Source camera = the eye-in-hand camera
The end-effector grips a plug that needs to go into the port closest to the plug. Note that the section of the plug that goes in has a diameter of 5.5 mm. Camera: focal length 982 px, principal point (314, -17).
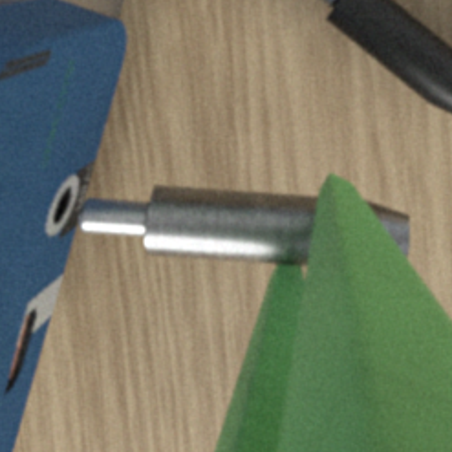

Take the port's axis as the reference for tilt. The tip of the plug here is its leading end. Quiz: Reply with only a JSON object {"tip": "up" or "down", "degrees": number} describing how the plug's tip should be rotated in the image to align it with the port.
{"tip": "up", "degrees": 16}

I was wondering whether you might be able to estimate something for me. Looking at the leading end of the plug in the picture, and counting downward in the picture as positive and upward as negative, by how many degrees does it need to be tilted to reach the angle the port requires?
-16°

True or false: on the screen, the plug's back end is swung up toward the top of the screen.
True

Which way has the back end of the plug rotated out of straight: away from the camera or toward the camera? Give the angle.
Away from the camera, 4°
